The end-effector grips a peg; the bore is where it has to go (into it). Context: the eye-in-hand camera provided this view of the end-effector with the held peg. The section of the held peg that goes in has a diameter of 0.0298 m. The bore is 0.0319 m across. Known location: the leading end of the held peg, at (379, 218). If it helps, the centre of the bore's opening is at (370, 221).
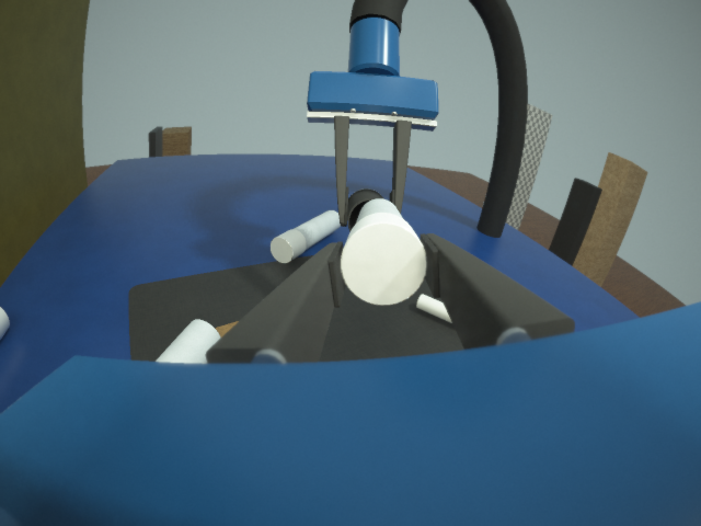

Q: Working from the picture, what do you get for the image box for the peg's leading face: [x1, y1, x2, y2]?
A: [359, 198, 399, 238]

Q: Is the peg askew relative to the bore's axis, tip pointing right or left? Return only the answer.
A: right

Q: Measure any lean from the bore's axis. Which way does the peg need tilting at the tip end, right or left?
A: Left

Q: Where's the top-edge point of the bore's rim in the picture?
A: (371, 200)

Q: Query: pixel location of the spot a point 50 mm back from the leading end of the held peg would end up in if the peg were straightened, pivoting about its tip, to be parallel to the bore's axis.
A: (388, 235)

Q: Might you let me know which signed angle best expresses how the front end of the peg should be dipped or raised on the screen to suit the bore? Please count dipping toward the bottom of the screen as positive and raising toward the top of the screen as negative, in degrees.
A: -3°

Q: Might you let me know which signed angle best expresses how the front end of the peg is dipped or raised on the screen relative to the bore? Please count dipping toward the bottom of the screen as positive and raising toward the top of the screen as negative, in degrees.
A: +3°

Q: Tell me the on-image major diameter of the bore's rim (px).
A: 43 px

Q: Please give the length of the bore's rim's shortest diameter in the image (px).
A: 42 px

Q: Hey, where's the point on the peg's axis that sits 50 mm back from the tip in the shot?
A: (380, 230)

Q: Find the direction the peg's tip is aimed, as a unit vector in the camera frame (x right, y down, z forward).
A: [0.07, -0.28, 0.96]

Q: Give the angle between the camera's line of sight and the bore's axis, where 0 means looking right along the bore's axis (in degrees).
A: 12 degrees

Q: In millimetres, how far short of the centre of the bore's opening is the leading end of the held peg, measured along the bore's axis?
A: Unclear from nearly end-on: probably 0 to 19 mm. A side view would settle it.

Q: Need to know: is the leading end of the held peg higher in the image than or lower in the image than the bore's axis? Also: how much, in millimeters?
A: higher, 2.5 mm

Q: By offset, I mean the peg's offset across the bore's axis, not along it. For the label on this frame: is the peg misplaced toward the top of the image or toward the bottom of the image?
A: Top

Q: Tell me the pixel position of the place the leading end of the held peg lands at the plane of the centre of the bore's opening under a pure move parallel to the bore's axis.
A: (379, 218)

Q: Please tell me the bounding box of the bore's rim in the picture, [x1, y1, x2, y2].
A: [349, 200, 392, 242]

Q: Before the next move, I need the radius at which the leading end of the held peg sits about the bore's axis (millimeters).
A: 6.5 mm
